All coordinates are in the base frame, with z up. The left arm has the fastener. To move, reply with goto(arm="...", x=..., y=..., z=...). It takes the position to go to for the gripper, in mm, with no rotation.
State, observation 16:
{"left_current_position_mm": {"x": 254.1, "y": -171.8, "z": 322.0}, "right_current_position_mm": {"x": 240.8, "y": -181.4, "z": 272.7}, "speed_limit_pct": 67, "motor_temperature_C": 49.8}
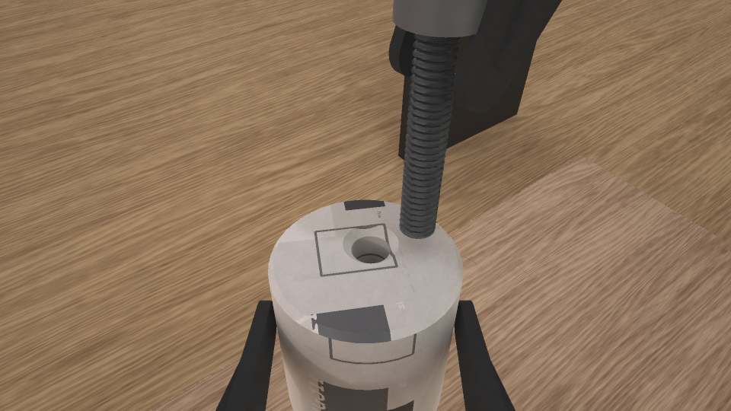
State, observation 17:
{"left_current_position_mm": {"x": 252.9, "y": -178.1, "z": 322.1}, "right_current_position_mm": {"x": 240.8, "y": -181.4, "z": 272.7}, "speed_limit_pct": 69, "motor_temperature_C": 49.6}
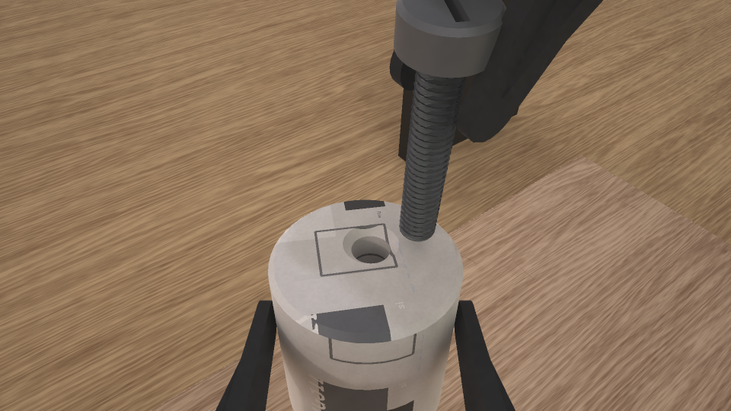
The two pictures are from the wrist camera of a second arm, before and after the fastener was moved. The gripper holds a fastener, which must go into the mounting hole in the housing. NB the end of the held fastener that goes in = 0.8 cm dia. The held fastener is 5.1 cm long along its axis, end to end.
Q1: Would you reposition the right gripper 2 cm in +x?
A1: goto(arm="right", x=260.8, y=-181.4, z=272.7)

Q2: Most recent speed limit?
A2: 69%

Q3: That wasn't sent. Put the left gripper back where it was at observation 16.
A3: goto(arm="left", x=254.1, y=-171.8, z=322.0)
